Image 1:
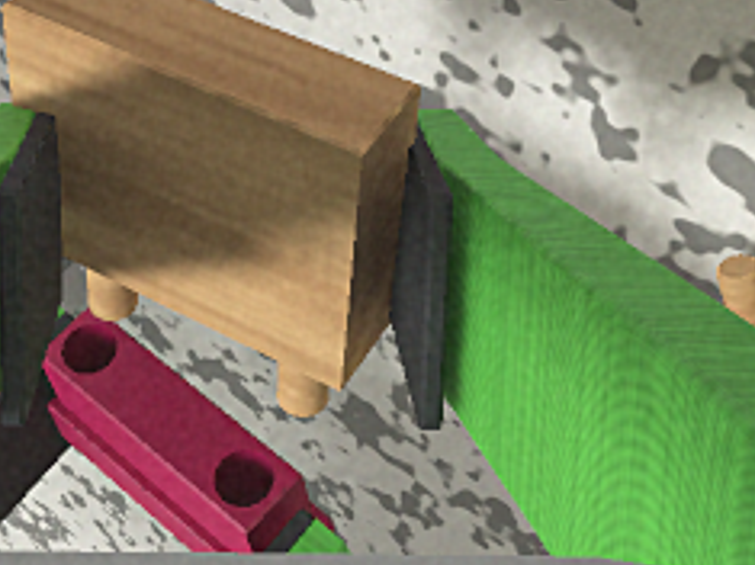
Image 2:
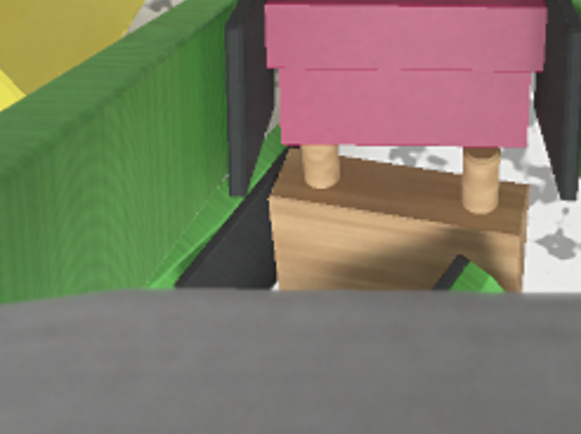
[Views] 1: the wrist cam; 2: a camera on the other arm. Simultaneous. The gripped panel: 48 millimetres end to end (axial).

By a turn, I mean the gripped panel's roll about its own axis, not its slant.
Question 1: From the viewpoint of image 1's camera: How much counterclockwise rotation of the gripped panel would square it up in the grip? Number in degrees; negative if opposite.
32
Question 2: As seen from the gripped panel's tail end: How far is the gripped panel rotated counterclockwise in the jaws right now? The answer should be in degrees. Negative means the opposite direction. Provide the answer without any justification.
-32
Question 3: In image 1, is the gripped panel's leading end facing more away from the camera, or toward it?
away
